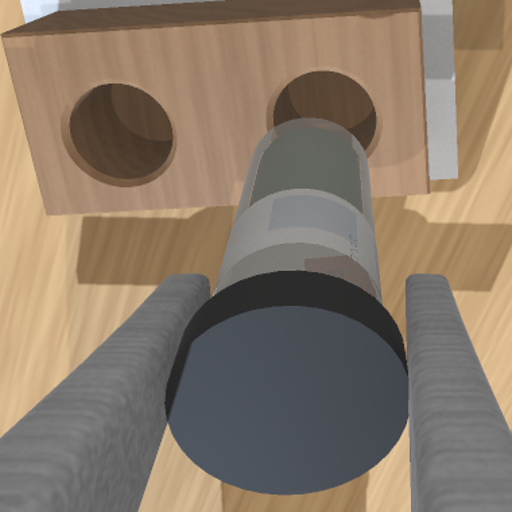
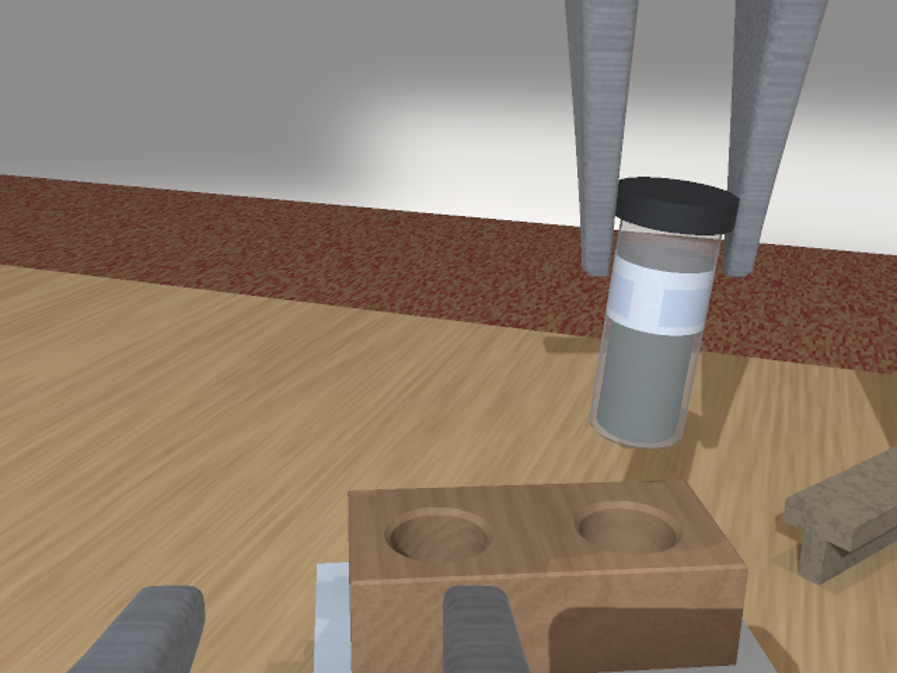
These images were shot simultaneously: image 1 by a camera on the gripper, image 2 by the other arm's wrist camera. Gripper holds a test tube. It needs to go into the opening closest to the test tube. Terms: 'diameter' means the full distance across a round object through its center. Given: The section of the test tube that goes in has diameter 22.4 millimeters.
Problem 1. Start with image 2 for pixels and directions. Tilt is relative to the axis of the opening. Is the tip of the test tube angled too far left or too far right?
Too far left
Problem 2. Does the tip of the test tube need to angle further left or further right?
Further right
